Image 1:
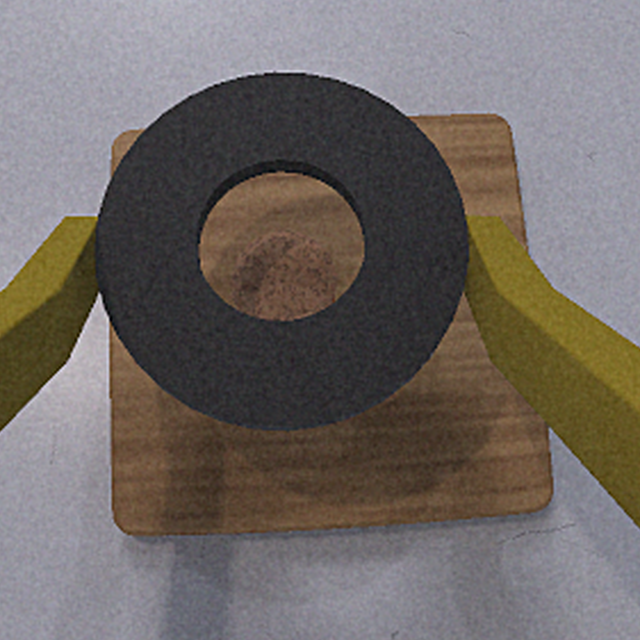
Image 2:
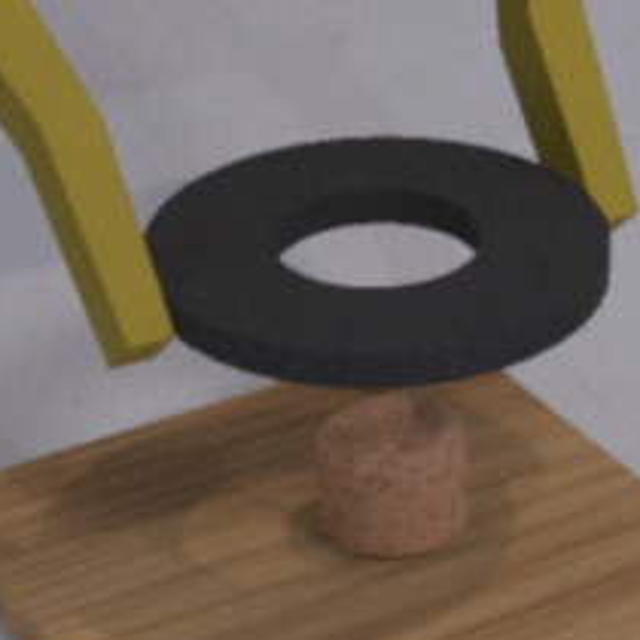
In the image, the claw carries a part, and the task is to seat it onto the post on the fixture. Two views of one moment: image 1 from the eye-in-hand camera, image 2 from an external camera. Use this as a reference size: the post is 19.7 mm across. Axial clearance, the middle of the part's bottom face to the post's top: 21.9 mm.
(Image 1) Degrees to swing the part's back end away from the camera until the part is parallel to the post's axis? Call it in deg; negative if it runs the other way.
-2

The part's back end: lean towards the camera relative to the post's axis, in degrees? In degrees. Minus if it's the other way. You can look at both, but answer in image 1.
-2
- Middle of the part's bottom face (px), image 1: (281, 248)
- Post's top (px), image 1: (283, 278)
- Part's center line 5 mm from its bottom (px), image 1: (280, 237)
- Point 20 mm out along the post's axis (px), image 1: (281, 245)
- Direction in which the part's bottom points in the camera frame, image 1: [0.02, 0.33, 0.94]
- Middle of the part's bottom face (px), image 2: (377, 272)
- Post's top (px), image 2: (389, 424)
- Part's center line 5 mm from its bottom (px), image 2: (376, 236)
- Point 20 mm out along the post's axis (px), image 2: (382, 288)
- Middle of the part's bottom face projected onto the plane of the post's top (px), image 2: (386, 420)
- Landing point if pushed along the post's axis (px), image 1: (283, 283)

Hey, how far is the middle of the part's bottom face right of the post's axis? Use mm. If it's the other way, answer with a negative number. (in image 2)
-0.5

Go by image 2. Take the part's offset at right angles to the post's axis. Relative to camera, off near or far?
Far

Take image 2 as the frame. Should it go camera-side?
Yes.
